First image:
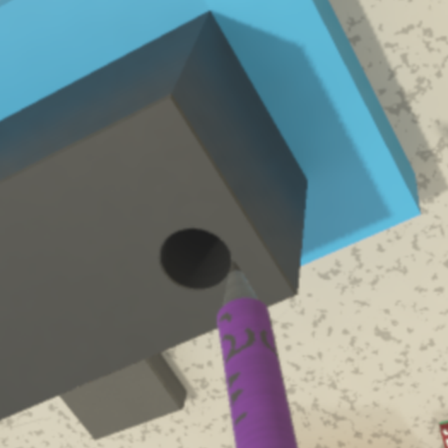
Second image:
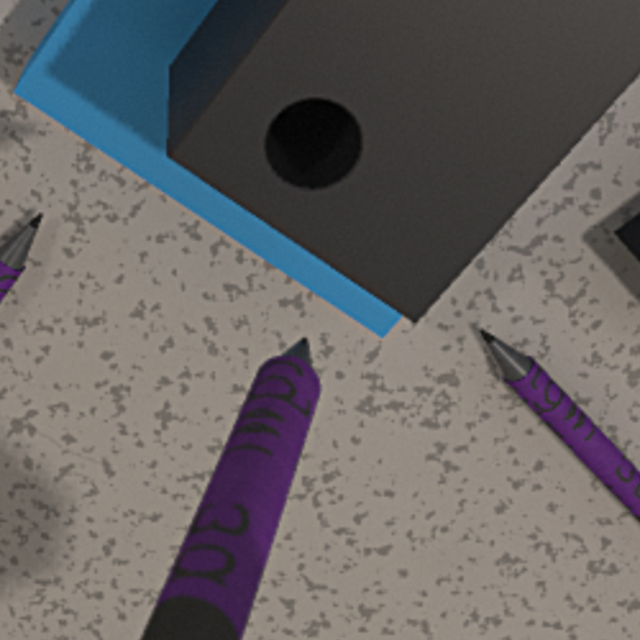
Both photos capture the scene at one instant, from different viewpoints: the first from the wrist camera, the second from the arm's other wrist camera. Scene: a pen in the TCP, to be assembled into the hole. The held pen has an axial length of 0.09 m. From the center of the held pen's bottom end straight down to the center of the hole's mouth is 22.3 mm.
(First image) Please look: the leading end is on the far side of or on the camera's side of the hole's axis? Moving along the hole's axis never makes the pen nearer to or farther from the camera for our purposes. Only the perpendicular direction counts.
Camera's side
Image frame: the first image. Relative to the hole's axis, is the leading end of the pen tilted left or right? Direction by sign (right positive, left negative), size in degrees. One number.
-14
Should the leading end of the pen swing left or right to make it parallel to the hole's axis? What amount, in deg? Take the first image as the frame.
Right, 14°
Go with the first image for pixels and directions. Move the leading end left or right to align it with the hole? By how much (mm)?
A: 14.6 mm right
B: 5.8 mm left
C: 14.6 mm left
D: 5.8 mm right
B
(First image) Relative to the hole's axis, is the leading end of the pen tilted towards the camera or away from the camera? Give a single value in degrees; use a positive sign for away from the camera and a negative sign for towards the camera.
-5
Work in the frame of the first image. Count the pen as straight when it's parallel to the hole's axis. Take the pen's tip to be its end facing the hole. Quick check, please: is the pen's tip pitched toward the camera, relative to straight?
Yes
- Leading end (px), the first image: (233, 263)
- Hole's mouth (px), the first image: (195, 260)
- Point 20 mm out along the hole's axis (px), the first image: (176, 328)
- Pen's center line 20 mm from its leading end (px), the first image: (251, 363)
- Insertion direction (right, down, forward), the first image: [0.00, -0.55, 0.84]
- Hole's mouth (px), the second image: (313, 145)
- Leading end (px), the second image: (304, 339)
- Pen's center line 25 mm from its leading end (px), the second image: (263, 450)
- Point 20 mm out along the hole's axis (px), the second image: (331, 202)
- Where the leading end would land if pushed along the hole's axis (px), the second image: (288, 260)
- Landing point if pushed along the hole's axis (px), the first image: (248, 192)
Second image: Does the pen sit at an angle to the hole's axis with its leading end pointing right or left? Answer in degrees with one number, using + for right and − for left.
14
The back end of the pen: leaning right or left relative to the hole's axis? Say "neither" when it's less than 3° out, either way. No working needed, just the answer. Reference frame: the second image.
Left
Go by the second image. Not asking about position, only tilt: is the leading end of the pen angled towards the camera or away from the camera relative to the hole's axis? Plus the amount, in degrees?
Away, 6°
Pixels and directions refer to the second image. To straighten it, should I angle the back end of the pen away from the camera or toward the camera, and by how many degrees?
Away from the camera, 6 degrees
